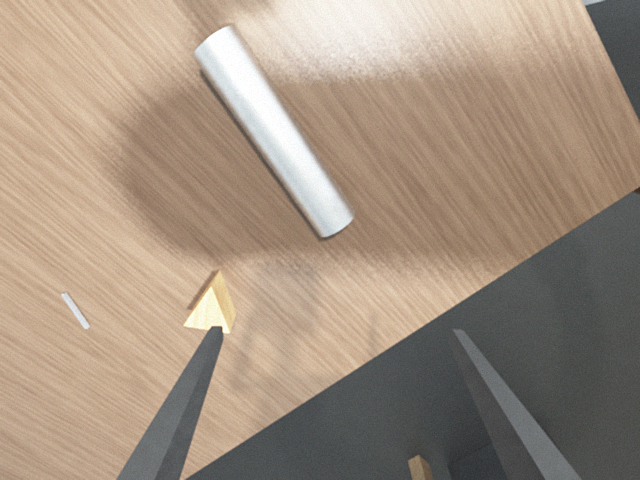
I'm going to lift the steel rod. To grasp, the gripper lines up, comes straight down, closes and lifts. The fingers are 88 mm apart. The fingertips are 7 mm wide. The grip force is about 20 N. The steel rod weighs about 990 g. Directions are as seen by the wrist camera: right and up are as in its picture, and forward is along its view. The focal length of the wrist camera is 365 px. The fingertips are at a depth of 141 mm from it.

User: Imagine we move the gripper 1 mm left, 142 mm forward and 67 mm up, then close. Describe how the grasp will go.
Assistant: It swings in the fingers, since they grip too far from its center of mass.
